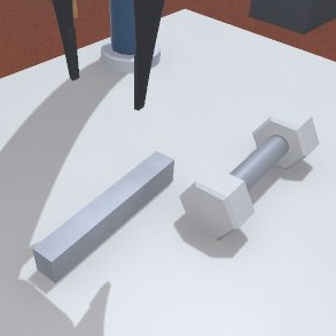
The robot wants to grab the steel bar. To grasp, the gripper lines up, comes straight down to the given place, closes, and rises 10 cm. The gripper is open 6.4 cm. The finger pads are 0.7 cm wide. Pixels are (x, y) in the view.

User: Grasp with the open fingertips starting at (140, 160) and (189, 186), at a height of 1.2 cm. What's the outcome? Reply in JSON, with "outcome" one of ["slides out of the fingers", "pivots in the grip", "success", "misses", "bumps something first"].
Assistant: {"outcome": "pivots in the grip"}
